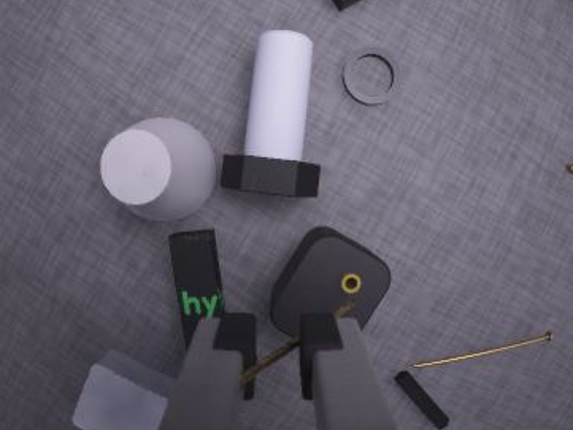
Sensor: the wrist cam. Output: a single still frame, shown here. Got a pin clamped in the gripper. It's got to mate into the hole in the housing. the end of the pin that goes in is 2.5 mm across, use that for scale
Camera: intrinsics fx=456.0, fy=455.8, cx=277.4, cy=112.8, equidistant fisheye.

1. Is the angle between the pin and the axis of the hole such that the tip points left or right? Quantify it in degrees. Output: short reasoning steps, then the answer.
Tip at (354, 300)
50 mm back along its center line: (291, 345)
If it were straight, that would be at (385, 348)
The difference has a component of 91.1 px left
At about 3.76 px/mm, that's 91.1 / 3.76 = 24.2 mm
Its rear end leans asin(24.2 / 50) = 29° that way, so its tip points right
So: right, 29°
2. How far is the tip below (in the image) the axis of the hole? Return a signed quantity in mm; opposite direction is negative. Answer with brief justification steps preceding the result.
Tip at (354, 300), hole at (351, 283)
Gap along the axis ≈ 7.6 mm
Pushed straight in, it lands at (351, 295)
Its miss has a component of 11.5 px down in the image
Scale that way ≈ 2.49 px/mm
Offset = 11.5 / 2.49 = 4.6 mm
So: 4.6
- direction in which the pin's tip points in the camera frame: [0.49, 0.11, 0.87]
